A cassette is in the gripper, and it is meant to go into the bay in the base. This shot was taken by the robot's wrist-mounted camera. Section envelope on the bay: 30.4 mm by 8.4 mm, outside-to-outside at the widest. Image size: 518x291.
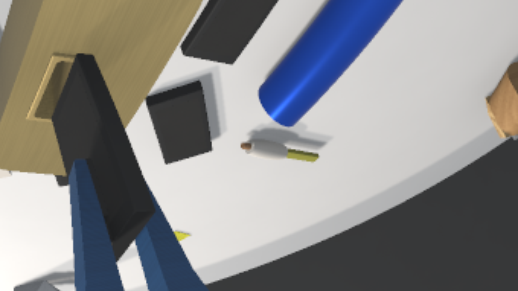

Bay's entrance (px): [56, 92]
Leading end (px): [71, 88]
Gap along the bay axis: 4.5 mm
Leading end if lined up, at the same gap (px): [57, 102]
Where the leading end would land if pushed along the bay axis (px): [70, 77]
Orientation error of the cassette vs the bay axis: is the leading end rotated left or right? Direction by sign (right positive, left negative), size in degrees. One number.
-8
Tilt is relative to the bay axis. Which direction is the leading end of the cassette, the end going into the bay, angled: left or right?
left
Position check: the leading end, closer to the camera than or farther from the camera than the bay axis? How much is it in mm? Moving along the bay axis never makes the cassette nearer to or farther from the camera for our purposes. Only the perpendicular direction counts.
6.6 mm closer
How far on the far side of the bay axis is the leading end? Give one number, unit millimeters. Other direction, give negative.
-6.6
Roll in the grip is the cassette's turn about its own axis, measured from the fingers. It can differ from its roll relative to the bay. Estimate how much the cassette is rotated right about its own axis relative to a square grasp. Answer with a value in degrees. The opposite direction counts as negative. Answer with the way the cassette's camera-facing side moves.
7
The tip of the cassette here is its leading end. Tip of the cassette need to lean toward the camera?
Yes
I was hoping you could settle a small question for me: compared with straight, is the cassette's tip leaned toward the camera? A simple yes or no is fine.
No
